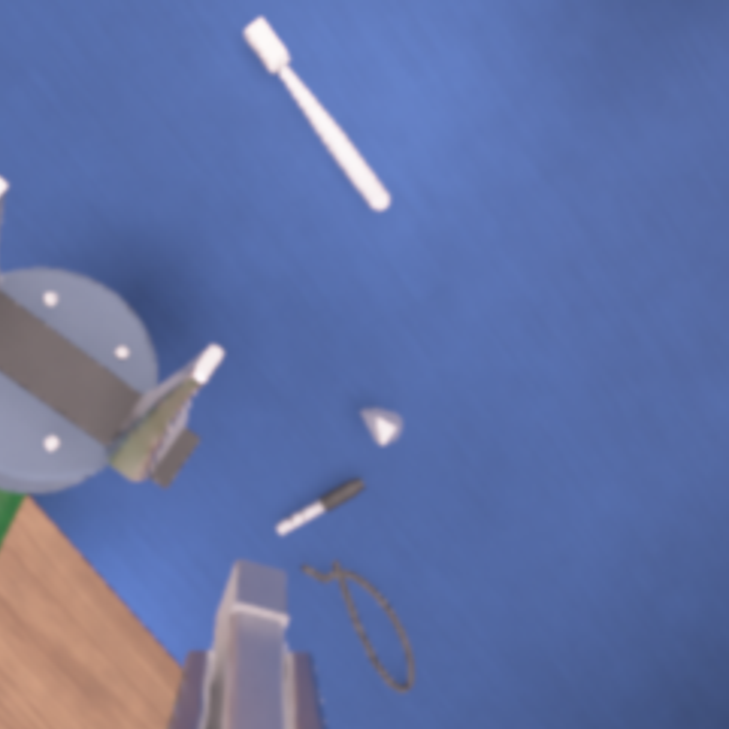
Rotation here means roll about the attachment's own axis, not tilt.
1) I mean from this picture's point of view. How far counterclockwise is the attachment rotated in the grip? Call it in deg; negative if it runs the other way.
-16.2
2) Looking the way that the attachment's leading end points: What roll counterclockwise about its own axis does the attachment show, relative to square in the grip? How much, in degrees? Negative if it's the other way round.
-16.2
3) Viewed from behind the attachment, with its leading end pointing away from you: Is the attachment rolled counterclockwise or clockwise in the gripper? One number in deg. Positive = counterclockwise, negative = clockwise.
-16.2
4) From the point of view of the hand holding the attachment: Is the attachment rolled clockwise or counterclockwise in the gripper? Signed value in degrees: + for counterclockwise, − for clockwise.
-16.2
